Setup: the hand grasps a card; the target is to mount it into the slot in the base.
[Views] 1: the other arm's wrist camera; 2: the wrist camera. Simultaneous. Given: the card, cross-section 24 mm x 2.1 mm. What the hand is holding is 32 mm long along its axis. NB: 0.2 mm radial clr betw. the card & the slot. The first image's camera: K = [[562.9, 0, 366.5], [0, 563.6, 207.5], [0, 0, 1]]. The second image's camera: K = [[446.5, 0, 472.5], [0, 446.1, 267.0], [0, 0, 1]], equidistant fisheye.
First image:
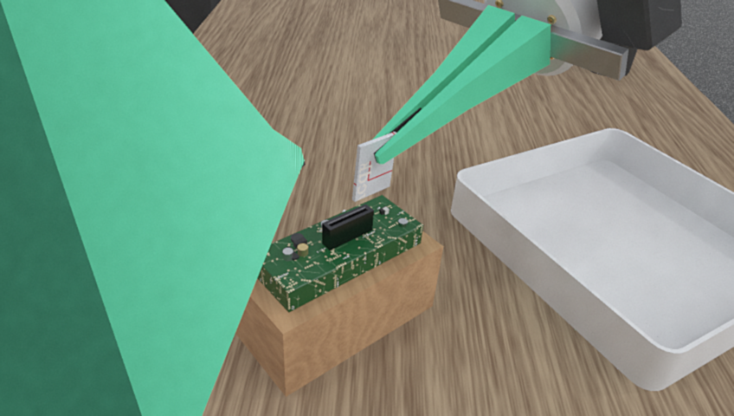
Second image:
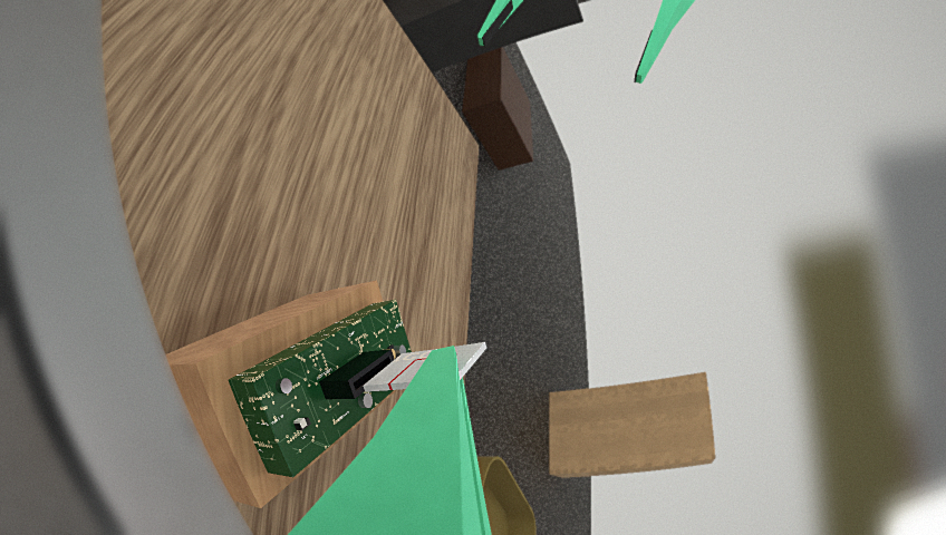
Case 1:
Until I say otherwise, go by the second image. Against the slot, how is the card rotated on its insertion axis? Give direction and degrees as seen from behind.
Anticlockwise 2°
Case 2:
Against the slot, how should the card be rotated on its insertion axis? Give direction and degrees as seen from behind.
Clockwise 2°
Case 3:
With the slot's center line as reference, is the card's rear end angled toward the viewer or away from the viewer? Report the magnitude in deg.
Toward, 2°
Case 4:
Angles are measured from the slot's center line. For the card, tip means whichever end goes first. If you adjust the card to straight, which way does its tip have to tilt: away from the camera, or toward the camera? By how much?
Toward the camera, 2 degrees
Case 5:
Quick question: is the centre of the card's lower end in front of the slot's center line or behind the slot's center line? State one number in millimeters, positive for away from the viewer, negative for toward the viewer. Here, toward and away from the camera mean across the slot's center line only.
-11.6
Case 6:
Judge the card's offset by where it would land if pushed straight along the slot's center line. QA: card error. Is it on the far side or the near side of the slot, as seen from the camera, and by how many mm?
Near side, 11.6 mm
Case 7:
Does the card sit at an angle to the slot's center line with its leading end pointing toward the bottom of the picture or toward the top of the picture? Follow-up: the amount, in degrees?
Down, 1°
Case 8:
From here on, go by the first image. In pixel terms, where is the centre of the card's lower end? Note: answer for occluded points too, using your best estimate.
[371, 193]
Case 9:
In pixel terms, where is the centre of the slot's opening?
[348, 216]
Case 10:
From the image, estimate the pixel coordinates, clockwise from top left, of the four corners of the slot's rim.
[328, 223], [365, 207], [368, 209], [331, 226]
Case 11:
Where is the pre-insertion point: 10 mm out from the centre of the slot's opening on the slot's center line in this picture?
[349, 201]
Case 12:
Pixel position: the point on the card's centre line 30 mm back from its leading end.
[377, 142]
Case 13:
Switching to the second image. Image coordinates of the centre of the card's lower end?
[384, 371]
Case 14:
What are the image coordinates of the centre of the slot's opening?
[374, 372]
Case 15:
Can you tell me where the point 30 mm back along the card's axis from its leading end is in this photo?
[466, 362]
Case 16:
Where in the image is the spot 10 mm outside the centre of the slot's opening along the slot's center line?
[396, 370]
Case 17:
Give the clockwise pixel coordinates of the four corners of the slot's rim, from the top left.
[354, 383], [390, 356], [392, 362], [356, 390]
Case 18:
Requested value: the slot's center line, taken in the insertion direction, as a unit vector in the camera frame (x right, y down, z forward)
[-0.90, 0.18, 0.39]
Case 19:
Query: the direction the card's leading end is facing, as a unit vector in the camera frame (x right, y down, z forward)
[-0.89, 0.21, 0.42]
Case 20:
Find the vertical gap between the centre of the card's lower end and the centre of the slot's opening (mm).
13.0 mm
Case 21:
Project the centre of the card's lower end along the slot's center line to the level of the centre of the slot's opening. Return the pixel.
[353, 373]
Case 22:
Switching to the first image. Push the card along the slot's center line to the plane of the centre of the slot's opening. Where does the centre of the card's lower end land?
[369, 213]
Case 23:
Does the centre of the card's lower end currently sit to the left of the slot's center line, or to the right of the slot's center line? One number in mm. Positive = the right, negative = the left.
10.9
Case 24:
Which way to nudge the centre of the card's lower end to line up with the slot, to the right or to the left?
Left
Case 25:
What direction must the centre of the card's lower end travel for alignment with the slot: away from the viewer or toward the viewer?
Toward
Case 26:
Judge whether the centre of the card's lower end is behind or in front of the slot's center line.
Behind
